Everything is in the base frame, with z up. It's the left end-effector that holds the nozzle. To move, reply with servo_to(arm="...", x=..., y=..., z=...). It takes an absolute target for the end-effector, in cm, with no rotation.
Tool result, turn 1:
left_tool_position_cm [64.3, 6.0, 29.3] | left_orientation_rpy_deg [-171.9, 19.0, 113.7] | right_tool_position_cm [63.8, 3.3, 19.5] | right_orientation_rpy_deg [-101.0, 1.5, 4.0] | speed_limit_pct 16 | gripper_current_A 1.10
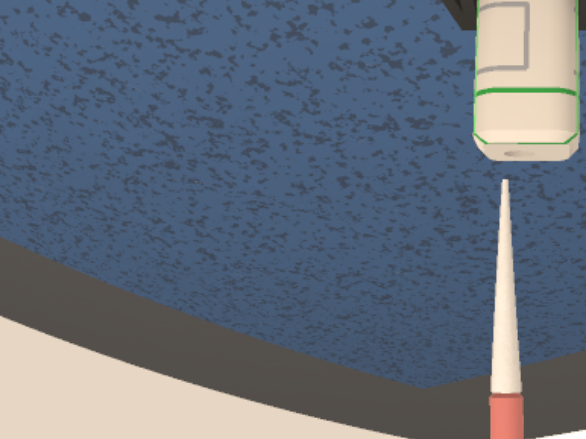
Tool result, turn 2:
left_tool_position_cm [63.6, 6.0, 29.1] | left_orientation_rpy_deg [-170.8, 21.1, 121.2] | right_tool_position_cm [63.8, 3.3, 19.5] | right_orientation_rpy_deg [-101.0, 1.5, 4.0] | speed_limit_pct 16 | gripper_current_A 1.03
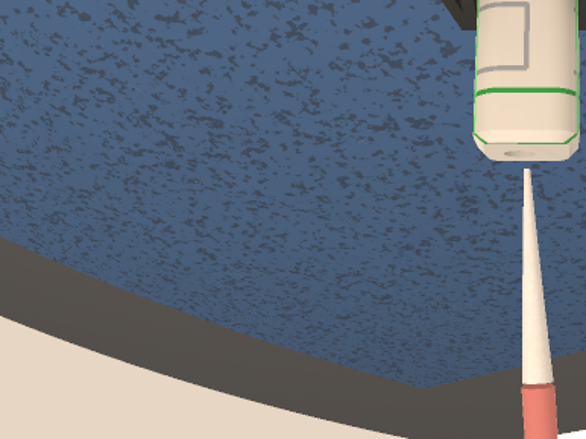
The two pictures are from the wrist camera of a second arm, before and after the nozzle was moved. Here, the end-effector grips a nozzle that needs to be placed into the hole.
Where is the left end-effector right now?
[63.6, 6.0, 29.1]

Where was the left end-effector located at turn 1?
[64.3, 6.0, 29.3]

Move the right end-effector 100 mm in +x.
servo_to(arm="right", x=73.8, y=3.3, z=19.5)
